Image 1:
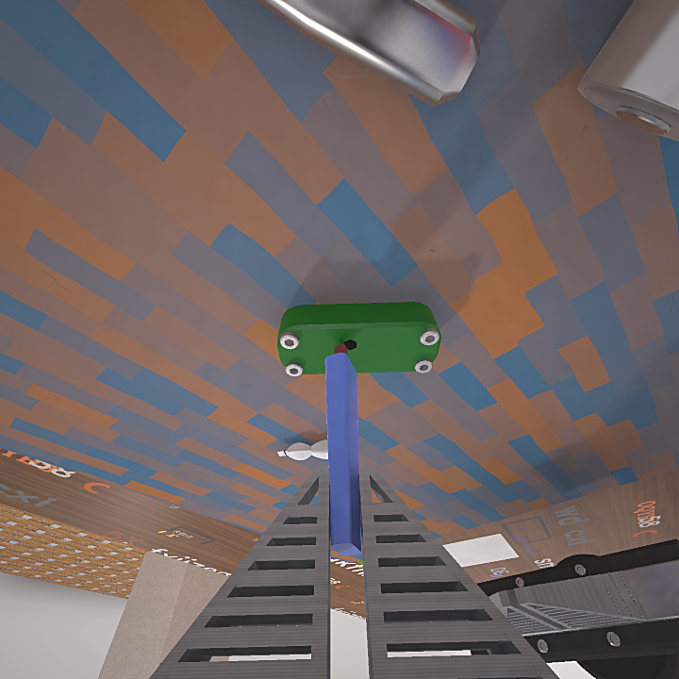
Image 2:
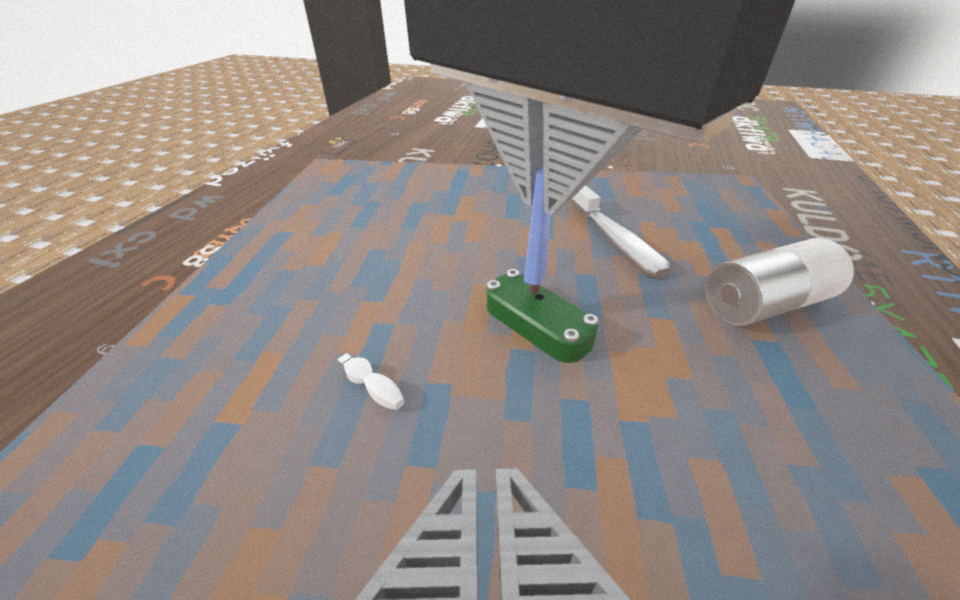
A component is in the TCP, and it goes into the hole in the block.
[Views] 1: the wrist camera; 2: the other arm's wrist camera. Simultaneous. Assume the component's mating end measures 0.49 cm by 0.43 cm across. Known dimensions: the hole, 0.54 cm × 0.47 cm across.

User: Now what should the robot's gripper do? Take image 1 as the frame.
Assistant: Roll the component 20° clockwise, as seen from its rear end. Shift the component 3.6 mm right. Then slide it straight in.
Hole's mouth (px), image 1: x=350, y=345
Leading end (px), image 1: x=340, y=348
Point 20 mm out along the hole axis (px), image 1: x=352, y=385
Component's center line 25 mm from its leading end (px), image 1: x=342, y=403
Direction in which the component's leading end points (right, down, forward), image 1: [-0.02, -0.66, 0.75]
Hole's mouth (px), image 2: x=539, y=296
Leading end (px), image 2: x=534, y=291
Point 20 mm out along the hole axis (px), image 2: x=542, y=264
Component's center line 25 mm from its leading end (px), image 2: x=537, y=250
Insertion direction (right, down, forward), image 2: [0.01, 0.77, 0.64]
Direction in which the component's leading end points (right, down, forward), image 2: [0.02, 0.76, 0.65]
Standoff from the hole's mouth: 1.8 mm
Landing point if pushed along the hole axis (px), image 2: x=534, y=293
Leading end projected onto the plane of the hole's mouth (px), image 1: x=340, y=345
